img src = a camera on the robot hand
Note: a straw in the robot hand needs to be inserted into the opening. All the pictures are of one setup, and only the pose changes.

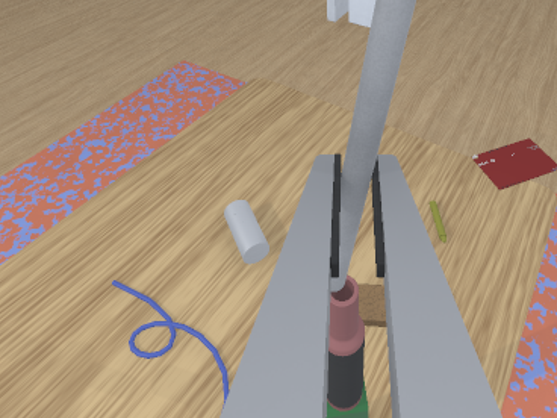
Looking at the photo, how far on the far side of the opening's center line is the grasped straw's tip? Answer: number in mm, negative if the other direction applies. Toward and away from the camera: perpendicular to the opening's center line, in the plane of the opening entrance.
-7.5

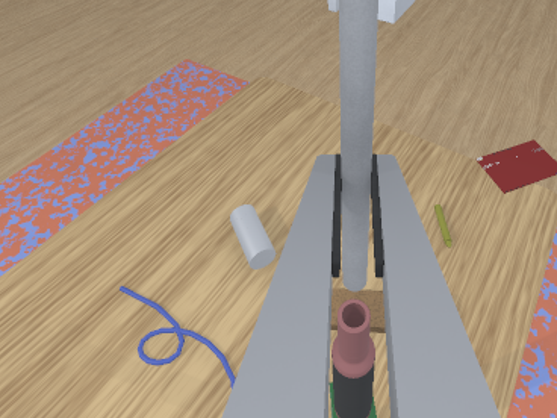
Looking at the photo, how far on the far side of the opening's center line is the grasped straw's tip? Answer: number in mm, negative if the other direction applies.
0.2

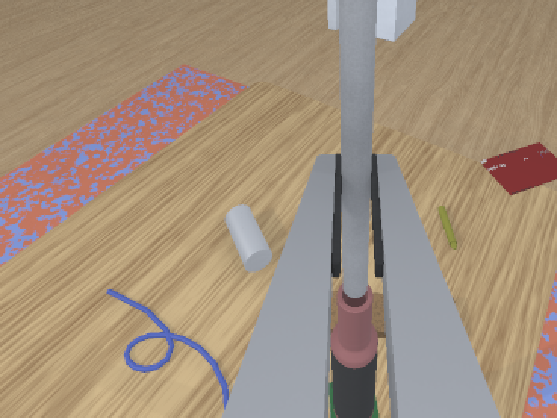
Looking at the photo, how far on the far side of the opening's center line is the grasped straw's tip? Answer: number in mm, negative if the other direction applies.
0.0
